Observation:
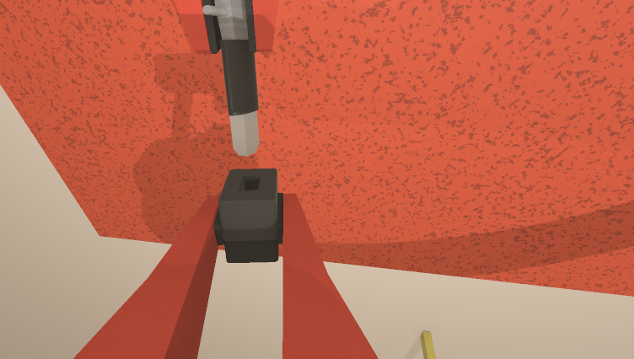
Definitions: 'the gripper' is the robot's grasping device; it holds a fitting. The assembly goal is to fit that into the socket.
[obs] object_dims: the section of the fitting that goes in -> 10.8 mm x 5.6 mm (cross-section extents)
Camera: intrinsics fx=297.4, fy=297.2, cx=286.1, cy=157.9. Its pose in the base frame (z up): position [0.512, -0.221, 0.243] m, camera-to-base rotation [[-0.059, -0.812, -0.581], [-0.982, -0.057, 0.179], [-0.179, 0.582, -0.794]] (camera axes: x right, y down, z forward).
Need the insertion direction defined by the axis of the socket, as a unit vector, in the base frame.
[-0.98, 0.00, 0.20]
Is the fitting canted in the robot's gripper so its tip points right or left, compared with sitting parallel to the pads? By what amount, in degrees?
1 degree right
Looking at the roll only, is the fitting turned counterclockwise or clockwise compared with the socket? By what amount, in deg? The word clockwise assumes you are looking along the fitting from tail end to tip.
30 degrees clockwise
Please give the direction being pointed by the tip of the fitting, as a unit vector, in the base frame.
[-0.96, -0.04, 0.28]
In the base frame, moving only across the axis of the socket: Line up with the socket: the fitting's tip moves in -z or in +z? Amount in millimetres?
4.5 mm +z
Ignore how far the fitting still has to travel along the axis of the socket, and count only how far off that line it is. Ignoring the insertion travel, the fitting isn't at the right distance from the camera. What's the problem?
It's too far from the camera.
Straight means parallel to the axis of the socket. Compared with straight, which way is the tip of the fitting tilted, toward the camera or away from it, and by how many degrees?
Toward the camera, 5°
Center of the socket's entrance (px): (250,183)
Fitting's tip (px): (248,153)
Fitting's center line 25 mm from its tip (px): (242,90)
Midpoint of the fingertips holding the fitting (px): (235,49)
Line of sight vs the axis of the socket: 61 degrees
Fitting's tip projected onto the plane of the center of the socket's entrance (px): (250,177)
